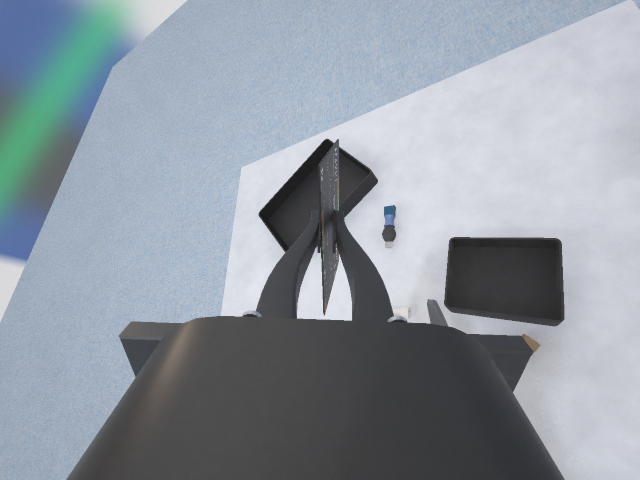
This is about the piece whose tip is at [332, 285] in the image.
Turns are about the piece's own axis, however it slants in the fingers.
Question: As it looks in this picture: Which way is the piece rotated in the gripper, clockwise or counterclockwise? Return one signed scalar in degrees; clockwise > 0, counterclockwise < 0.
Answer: 10
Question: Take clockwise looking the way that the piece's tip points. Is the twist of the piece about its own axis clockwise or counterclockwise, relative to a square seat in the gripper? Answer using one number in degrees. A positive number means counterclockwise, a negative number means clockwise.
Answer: -10
